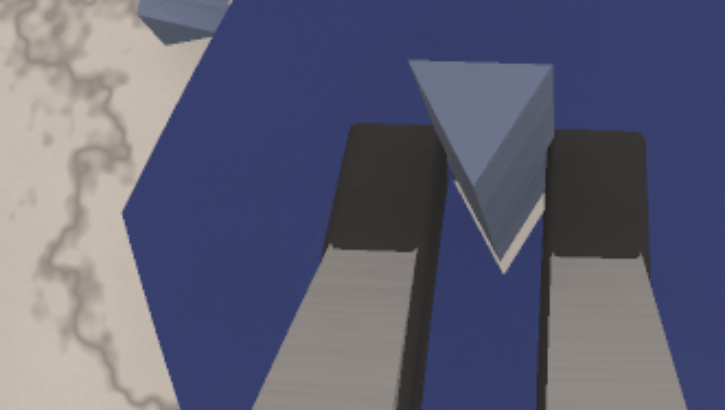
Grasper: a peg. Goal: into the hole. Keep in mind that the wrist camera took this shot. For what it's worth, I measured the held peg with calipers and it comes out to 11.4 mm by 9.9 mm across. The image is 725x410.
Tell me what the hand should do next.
It's lined up and straight, so push it straight in.
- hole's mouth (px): (506, 206)
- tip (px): (502, 201)
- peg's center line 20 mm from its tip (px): (491, 157)
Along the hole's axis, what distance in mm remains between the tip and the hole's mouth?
Hard to tell when looking along the axis: roughly 1 to 15 mm. A look from the side would settle it.
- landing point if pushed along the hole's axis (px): (503, 208)
